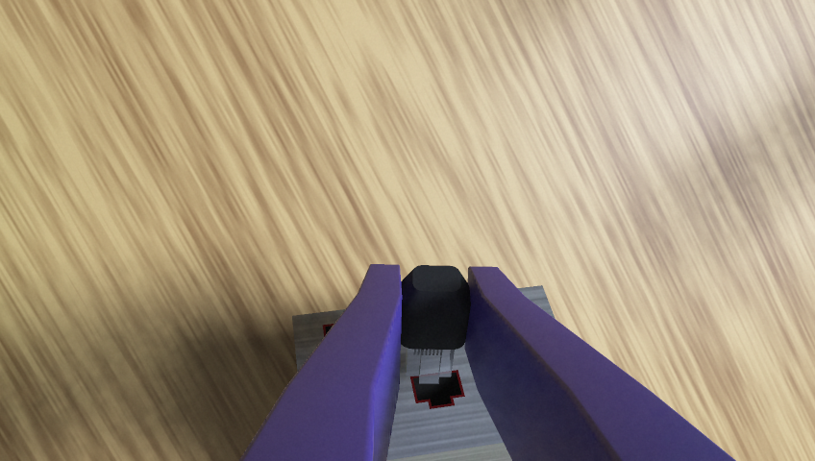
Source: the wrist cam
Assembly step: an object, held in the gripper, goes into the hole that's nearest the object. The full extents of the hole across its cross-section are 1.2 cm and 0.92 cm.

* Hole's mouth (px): [437, 386]
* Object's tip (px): [428, 366]
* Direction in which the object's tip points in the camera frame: [-0.04, 0.71, 0.70]
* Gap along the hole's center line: 0.81 cm
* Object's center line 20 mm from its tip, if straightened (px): [432, 321]
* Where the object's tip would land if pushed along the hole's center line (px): [426, 383]
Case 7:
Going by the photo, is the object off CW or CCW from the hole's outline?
It's off 10° CW.
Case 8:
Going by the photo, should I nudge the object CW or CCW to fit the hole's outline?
Nudge it 10° CCW.
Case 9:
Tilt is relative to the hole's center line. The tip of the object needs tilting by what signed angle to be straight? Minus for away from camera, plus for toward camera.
-3°
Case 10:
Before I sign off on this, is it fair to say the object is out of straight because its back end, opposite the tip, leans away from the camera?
Yes
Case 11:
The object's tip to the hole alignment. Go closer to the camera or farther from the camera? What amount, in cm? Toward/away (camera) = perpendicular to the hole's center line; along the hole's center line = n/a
0.06 cm closer
